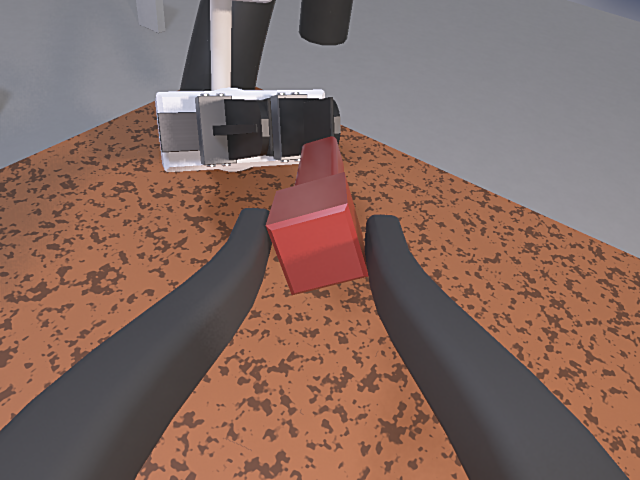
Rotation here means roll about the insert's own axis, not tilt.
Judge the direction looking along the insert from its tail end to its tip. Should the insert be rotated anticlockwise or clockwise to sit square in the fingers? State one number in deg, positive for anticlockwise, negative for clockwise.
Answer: -19
